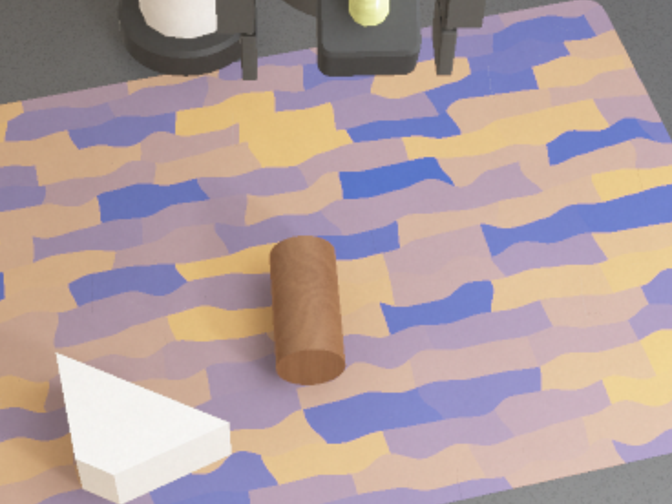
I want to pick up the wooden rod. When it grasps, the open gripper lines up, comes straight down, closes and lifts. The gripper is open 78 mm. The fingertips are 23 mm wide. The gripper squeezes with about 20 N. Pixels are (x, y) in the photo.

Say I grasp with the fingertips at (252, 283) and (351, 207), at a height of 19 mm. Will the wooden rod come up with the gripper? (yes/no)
no
